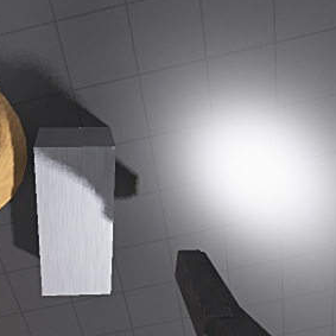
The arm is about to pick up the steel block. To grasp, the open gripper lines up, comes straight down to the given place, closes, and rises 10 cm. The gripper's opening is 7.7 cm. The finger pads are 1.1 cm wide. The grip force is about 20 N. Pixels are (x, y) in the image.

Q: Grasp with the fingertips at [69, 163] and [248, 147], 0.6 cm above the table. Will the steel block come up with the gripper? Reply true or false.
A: false
